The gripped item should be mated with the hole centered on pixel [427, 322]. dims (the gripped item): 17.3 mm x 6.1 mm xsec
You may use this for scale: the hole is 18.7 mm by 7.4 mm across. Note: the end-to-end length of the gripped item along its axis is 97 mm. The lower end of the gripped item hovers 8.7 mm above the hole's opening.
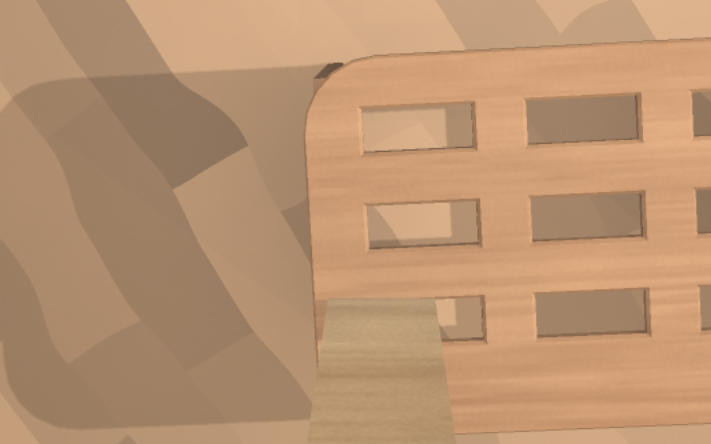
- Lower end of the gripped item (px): (381, 316)
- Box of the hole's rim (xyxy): [371, 298, 483, 346]
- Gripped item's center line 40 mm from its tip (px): (381, 426)
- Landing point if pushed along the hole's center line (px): (382, 300)

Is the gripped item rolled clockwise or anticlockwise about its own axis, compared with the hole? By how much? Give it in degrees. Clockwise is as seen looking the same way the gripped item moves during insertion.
Clockwise, 3 degrees

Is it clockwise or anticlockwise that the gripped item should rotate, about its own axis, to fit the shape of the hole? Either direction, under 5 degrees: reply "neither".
neither

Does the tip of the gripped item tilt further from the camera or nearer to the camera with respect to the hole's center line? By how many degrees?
Nearer, 3 degrees

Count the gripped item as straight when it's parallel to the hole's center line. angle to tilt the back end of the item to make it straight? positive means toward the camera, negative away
+3°

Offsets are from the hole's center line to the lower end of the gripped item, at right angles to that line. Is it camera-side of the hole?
Yes.

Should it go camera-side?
No.

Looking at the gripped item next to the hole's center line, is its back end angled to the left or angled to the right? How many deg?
Right, 2 degrees

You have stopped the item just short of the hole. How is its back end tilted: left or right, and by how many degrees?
Right, 2°
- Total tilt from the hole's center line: 3 degrees
